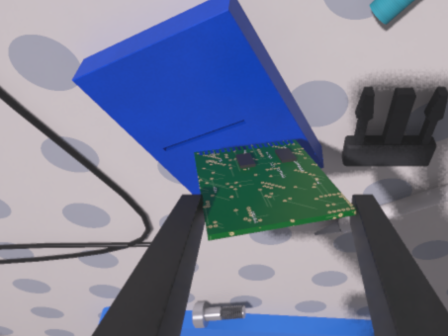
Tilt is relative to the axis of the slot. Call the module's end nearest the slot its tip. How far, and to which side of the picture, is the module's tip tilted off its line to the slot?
9° to the left
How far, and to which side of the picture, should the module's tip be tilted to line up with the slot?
9° to the right
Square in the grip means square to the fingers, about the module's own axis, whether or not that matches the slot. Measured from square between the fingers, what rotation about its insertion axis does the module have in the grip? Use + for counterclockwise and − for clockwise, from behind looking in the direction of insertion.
2°
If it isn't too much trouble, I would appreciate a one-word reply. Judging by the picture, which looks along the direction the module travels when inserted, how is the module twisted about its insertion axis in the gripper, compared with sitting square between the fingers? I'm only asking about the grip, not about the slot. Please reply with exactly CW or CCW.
CCW
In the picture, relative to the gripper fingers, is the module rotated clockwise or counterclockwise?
It's rotated counterclockwise.
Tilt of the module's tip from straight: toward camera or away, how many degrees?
Away, 28°
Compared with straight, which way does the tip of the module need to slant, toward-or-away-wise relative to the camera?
Toward the camera
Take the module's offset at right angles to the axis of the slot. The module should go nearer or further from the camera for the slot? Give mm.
Further, 9.7 mm.
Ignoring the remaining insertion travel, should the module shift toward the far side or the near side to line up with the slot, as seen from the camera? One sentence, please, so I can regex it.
It should shift toward the far side.
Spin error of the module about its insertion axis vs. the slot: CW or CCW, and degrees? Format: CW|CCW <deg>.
CW 26
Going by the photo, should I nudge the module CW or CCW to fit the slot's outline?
Nudge it 26° CCW.
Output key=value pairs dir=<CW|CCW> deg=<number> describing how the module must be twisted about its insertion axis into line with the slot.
dir=CCW deg=26
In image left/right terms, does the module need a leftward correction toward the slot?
Yes
